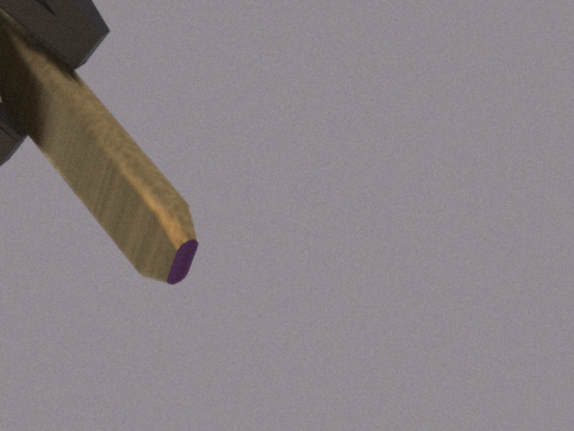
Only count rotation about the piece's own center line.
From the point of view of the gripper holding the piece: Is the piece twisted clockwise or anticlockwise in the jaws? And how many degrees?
Clockwise, 26°
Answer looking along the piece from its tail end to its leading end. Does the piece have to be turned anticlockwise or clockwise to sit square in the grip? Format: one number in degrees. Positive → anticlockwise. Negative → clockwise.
26
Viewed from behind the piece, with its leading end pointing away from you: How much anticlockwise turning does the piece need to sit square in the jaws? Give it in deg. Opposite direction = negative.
26
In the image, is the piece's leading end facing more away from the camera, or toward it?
Toward
